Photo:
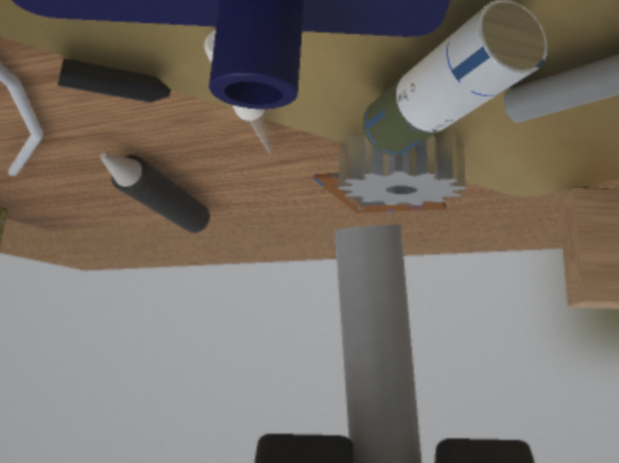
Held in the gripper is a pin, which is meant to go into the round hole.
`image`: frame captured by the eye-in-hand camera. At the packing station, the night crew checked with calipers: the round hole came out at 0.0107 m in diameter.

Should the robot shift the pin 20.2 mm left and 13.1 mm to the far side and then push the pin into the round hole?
No. Tilt the pin's tail end 7° left and 10° to the near side, pivoting on its tip. Then make that move, and slide it straight in.
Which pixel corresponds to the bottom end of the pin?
(367, 227)
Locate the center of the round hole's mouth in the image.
(253, 93)
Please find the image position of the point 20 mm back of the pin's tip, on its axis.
(378, 366)
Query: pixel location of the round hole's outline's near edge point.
(251, 81)
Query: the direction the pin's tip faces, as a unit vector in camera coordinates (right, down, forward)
[-0.08, -0.97, 0.22]
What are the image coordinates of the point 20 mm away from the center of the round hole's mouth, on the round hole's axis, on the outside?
(243, 200)
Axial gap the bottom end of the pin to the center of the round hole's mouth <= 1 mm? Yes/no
no
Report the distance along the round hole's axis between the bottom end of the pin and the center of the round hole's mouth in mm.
26.6 mm
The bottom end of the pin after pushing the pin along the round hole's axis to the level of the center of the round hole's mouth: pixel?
(371, 70)
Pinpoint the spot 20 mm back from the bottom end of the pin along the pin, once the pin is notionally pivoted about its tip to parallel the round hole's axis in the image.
(364, 368)
